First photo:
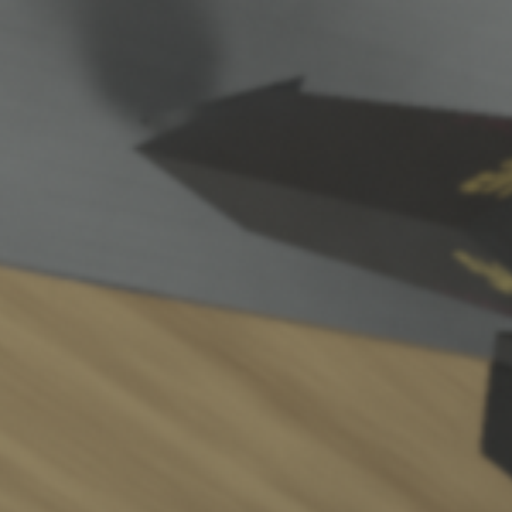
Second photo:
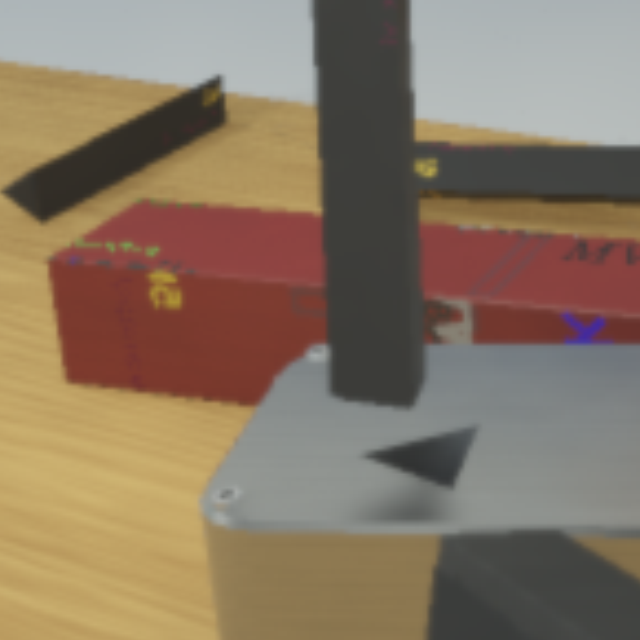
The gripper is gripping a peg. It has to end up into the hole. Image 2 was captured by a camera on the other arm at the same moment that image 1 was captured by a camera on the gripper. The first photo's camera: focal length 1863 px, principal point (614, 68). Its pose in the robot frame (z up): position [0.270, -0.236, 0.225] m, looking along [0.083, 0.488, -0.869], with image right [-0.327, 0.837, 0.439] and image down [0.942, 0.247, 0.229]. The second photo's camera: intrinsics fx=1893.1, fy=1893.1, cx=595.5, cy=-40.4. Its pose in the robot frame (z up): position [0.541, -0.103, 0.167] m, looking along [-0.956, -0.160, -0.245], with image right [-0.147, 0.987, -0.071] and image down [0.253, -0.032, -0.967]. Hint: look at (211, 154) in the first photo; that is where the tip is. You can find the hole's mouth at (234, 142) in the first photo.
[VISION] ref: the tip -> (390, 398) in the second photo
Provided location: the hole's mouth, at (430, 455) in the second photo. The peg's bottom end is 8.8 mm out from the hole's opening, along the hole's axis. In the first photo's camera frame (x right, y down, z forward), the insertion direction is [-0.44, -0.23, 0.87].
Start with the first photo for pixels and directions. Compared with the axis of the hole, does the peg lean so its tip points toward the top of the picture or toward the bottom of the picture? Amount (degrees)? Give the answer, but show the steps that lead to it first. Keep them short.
Tip at (211, 154)
50 mm back along its center line: (409, 200)
If it were straight, that would be at (373, 327)
The difference has a component of 116.0 px toward the top of the picture
At about 12.08 px/mm, that's 116.0 / 12.08 = 9.6 mm
Its tail end leans asin(9.6 / 50) = 11° that way, so its tip points toward the bottom of the picture
Answer: down, 11°
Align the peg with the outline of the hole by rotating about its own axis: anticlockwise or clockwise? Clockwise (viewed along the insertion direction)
clockwise
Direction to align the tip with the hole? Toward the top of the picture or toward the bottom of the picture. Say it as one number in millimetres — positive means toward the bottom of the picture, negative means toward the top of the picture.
1.7
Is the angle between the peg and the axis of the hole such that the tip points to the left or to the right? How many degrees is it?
left, 4°
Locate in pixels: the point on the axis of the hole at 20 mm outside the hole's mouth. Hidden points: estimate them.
(287, 196)
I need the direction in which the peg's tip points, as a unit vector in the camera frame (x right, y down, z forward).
[-0.50, -0.03, 0.87]
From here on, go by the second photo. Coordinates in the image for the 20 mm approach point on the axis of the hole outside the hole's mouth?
(417, 325)
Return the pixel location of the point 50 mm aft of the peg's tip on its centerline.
(374, 42)
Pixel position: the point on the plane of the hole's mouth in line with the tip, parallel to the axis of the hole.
(396, 455)
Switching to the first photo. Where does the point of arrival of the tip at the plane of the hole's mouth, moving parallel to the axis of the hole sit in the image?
(190, 132)
